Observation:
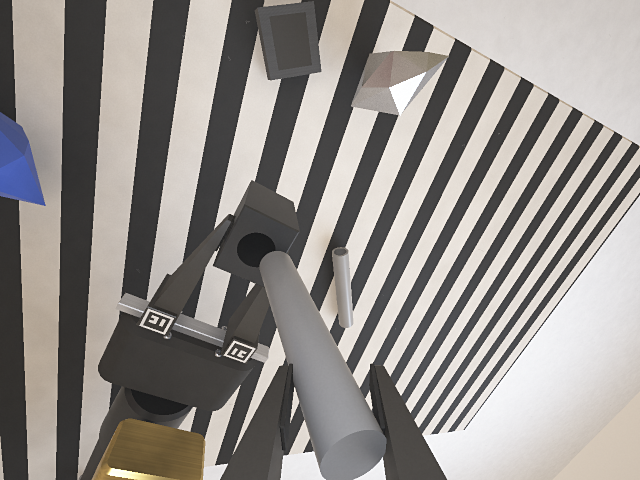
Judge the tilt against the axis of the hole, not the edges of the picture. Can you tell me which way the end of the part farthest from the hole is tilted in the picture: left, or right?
Right
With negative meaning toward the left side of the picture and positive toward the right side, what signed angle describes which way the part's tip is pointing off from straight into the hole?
-9.8°
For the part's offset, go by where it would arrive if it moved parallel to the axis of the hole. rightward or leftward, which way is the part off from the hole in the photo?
rightward
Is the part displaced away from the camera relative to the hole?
Yes
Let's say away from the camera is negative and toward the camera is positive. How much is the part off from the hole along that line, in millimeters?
-7.4 mm
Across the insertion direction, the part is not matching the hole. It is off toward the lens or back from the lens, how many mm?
Back from the lens, 7.4 mm.
